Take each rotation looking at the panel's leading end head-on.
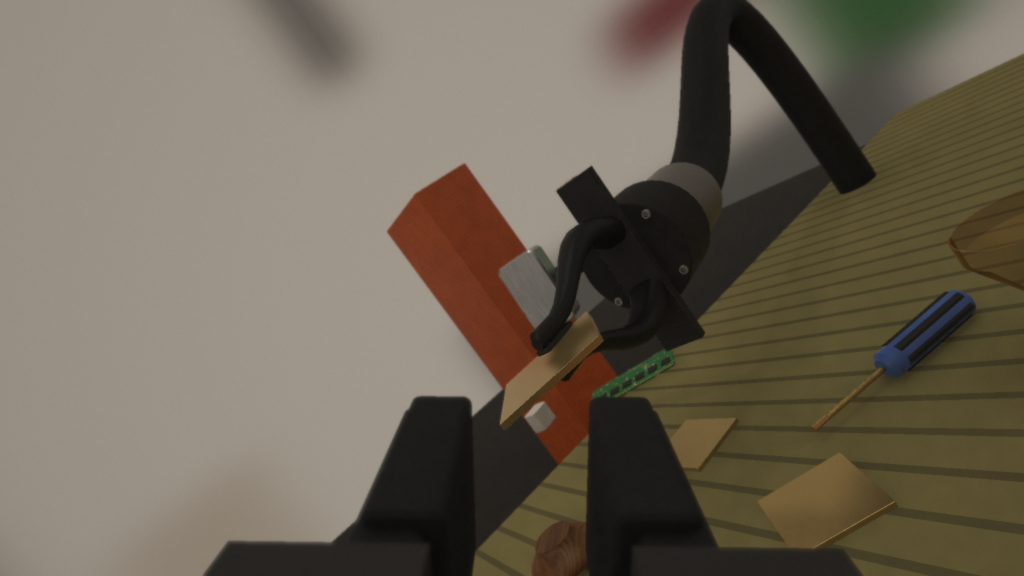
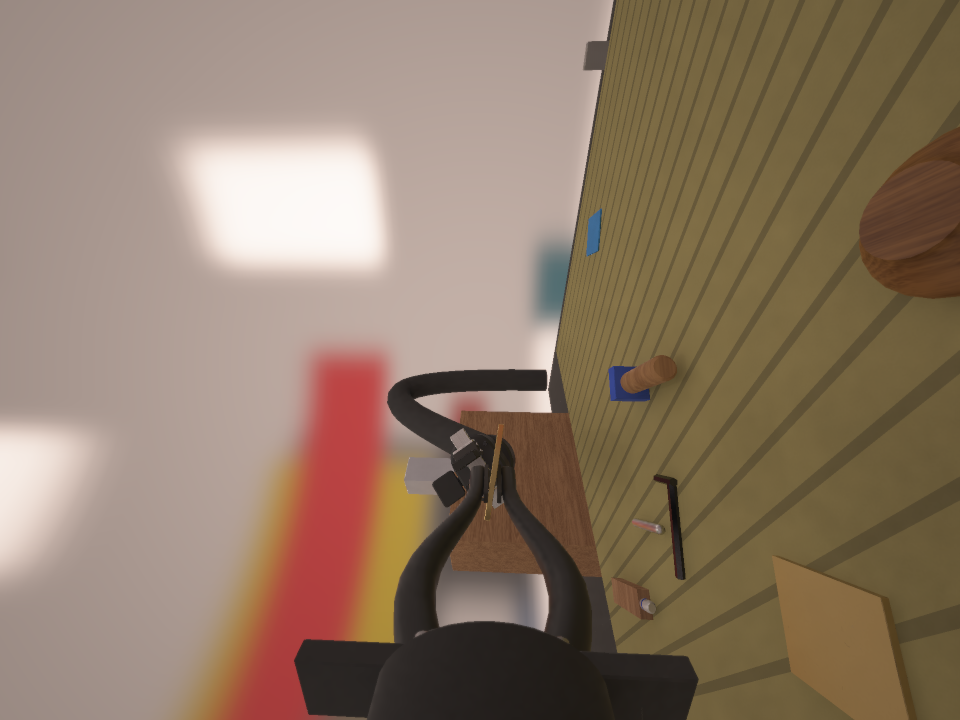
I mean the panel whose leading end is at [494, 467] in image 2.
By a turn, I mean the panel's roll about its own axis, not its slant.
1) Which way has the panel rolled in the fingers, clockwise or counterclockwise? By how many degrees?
Counterclockwise, 8 deg

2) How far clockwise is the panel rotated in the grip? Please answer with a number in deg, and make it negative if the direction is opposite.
-8

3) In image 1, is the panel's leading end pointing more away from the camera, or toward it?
Toward
